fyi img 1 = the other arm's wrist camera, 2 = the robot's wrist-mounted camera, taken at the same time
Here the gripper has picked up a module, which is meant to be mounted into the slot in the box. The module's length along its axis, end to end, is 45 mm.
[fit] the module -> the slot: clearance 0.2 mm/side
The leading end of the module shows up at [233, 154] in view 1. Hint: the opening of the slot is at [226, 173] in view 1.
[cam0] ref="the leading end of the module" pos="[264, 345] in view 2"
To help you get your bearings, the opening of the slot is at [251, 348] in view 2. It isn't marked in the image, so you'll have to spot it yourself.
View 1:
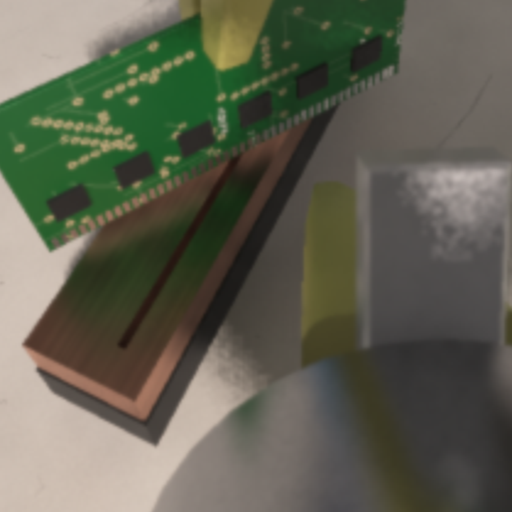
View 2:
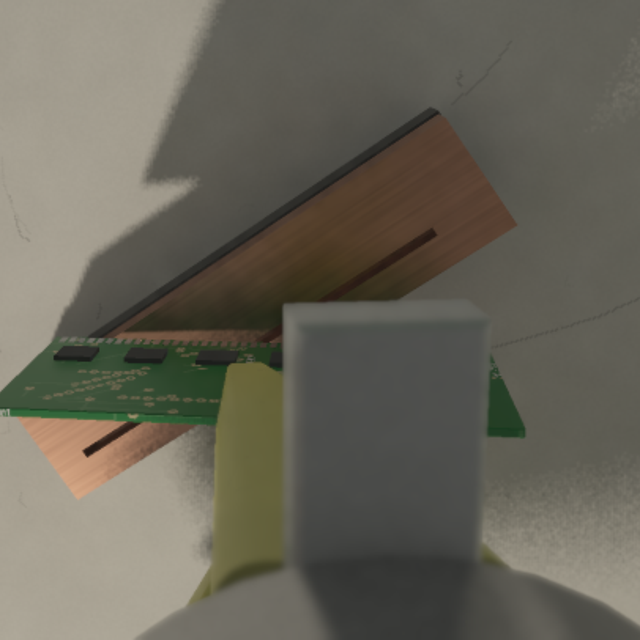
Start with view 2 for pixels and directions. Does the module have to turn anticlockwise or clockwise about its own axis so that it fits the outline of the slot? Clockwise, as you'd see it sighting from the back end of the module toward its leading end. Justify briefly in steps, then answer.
Across its leading end, its midline runs from [67, 340] to [477, 351]
Matched to the slot, that would run from [103, 446] to [442, 234]
So it's rolled about 34° clockwise
So: anticlockwise

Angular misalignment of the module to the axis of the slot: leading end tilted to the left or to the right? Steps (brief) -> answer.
Leading end at [264, 345]
10 mm back along its center line: [260, 360]
If it were straight, that would be at [262, 360]
The difference has a component of 2.0 px to the left
At about 5.15 px/mm, that's 2.0 / 5.15 = 0.4 mm
Its back end leans asin(0.4 / 10) = 2° that way, so its leading end points to the right
So: right

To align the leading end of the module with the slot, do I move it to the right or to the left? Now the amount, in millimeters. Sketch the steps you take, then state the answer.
Leading end at [264, 345], slot at [251, 348]
Gap along the axis ≈ 3.3 mm
Pushed straight in, it lands at [265, 341]
Its miss has a component of 12.5 px to the right
Scale that way ≈ 4.83 px/mm
Offset = 12.5 / 4.83 = 2.6 mm
So: left, 2.6 mm

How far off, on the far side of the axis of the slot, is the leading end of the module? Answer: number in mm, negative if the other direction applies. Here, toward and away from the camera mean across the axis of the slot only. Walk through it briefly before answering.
View 2: leading end at [264, 345], slot at [251, 348]
View 1: leading end at [233, 154], slot at [226, 173]
Let g be the gap along the axis, d the offset away from view 2's camera, and s the offset to the right in view 2
s ≈ 2.6 mm
In view 2 it looks -1.0 mm out along the axis: 0.29 g + 0.96 d - 0.02 s = -1.0
In view 1 it looks 3.9 mm out along the axis: 0.56 g - 0.8 d + 0.19 s = 3.9
Solving: g = 3.3 mm, d = -2.0 mm
So: -2.0
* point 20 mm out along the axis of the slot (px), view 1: [219, 118]
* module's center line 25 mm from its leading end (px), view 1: [221, 82]
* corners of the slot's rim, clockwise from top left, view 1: [299, 45], [306, 48], [130, 341], [121, 337]
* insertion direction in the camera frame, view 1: [0.03, 0.62, 0.79]
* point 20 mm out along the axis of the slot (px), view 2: [245, 377]
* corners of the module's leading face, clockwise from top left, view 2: [66, 336], [477, 347], [476, 355], [67, 344]
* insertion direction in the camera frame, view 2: [0.15, -0.20, 0.97]
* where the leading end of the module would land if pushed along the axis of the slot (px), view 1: [234, 163]
